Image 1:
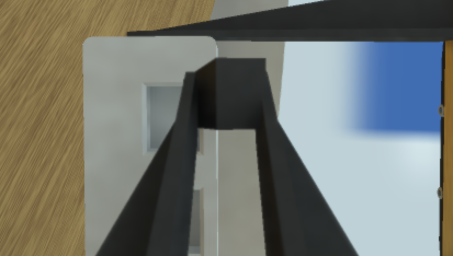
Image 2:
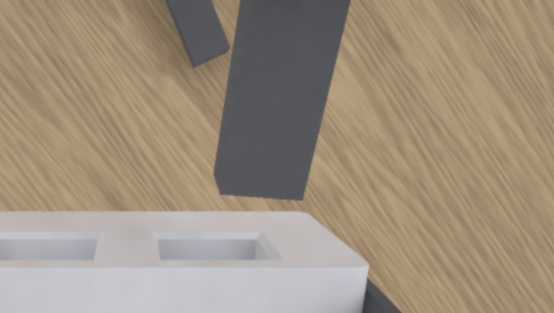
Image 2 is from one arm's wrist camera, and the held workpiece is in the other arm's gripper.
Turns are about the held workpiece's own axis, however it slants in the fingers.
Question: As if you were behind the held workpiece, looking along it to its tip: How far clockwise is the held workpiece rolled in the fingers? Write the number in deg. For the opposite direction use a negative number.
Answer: 0

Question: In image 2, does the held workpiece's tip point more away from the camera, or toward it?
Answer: Away
